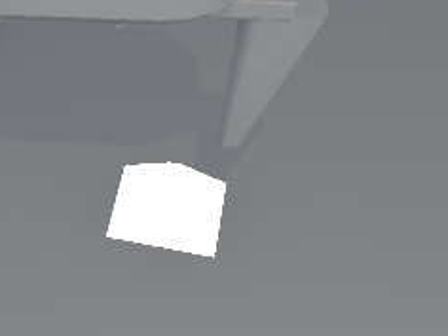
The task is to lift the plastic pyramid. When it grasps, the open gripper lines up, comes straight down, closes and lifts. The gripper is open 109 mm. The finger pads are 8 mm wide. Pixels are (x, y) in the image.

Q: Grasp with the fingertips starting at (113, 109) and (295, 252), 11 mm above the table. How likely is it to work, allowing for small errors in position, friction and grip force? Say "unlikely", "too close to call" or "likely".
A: unlikely
